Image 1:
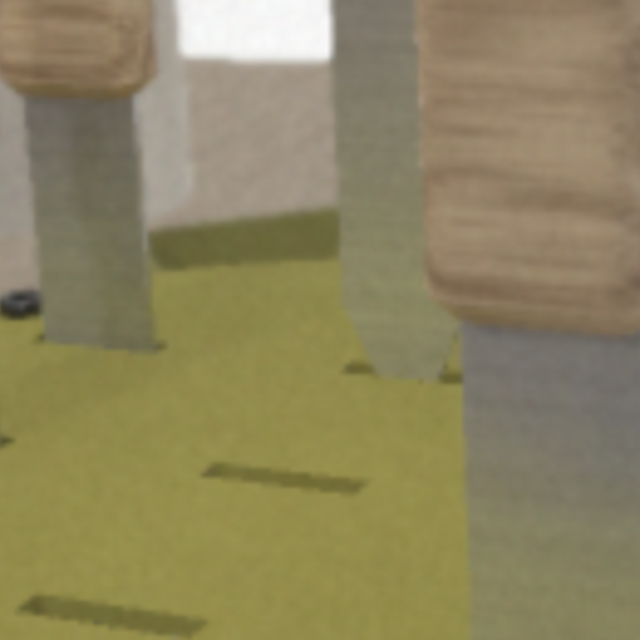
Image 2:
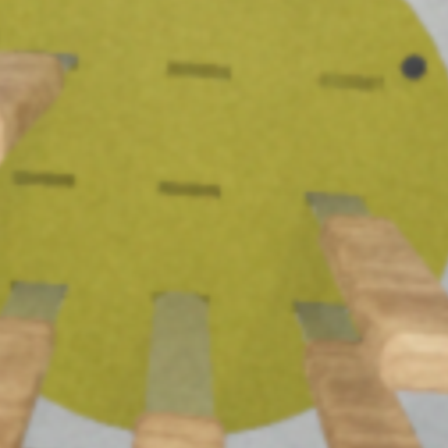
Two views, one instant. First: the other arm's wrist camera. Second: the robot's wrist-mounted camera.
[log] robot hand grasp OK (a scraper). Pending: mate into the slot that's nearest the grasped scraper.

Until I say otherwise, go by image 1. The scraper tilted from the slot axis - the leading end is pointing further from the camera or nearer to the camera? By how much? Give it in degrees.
0 degrees
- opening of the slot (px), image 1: (414, 373)
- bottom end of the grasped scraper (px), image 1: (407, 377)
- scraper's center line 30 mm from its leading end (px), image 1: (396, 106)
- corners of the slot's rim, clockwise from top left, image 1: (338, 372), (352, 361), (492, 375), (480, 386)
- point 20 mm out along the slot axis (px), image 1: (407, 196)
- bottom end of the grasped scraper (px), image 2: (181, 293)
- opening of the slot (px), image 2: (180, 299)
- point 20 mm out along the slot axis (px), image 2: (180, 328)
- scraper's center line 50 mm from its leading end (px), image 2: (179, 376)
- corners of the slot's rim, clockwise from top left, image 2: (151, 290), (210, 295), (209, 307), (150, 302)
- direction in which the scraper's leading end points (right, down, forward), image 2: [0.01, -0.30, 0.95]
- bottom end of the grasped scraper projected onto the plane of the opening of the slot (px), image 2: (181, 293)
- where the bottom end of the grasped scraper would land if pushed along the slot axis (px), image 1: (408, 378)
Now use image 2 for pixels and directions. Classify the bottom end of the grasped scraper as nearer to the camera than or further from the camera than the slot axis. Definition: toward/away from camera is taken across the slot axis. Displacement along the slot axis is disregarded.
nearer
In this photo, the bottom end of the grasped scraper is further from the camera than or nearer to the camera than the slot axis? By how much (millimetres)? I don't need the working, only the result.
nearer, 1.8 mm
